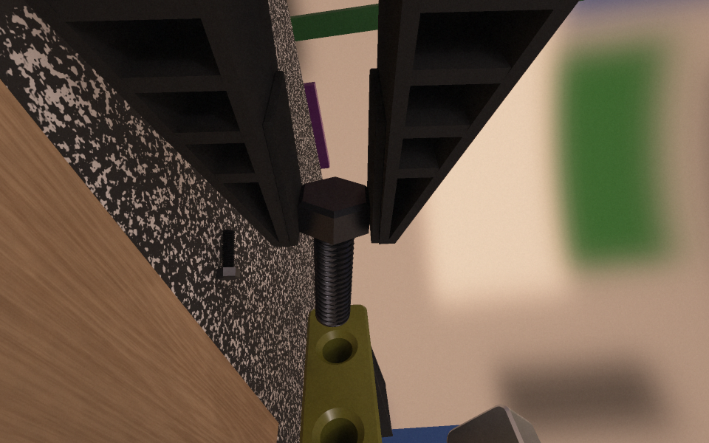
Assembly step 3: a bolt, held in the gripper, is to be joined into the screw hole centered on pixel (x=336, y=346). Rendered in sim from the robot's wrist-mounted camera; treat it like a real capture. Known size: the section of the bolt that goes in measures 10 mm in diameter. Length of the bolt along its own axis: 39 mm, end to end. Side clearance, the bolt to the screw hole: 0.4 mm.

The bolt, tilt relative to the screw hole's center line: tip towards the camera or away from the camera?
away

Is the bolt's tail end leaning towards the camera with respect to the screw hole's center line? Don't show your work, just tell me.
yes

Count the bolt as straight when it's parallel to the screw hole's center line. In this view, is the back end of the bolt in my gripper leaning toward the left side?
No

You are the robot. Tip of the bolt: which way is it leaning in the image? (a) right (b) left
b

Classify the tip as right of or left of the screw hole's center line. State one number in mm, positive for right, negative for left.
0

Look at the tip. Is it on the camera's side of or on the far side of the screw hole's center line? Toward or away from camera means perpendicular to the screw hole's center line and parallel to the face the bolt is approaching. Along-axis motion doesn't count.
camera's side

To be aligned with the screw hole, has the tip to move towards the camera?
no

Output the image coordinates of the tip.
(332, 314)

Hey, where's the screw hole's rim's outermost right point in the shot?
(351, 343)

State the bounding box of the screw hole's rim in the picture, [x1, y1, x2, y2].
[321, 334, 352, 359]

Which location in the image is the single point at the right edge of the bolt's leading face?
(349, 312)

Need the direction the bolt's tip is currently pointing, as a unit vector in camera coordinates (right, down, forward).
[-0.04, 0.83, 0.56]

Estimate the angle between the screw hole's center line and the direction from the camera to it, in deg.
40°

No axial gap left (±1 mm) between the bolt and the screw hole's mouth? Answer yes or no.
no

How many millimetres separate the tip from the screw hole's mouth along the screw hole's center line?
27 mm

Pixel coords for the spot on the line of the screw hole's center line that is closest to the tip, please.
(327, 287)

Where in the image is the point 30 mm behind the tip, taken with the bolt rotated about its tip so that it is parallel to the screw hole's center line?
(319, 224)

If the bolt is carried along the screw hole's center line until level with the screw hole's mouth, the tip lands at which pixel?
(342, 375)
